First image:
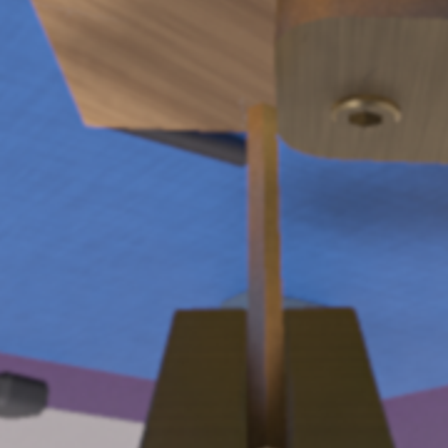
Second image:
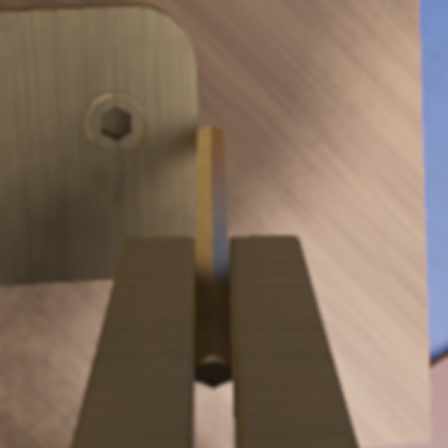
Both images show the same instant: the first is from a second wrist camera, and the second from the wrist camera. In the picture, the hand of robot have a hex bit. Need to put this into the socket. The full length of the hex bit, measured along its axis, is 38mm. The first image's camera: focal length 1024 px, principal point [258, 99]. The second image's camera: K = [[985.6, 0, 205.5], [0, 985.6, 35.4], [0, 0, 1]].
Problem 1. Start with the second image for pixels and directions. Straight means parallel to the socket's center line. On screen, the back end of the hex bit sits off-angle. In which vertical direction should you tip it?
Up
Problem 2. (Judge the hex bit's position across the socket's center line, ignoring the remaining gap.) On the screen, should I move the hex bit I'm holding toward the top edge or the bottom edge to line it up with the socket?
top
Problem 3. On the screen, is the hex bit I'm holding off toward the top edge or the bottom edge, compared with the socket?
bottom
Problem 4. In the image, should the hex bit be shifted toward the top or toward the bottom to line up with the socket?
Toward the top
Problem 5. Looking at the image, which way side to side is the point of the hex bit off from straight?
Right
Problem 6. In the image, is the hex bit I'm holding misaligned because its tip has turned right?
Yes
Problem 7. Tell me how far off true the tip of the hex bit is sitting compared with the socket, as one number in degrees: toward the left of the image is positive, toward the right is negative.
-3°
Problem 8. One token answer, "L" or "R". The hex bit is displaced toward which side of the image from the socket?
R
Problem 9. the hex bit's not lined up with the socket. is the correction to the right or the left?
to the left
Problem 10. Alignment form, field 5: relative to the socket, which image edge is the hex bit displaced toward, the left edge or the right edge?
Right edge
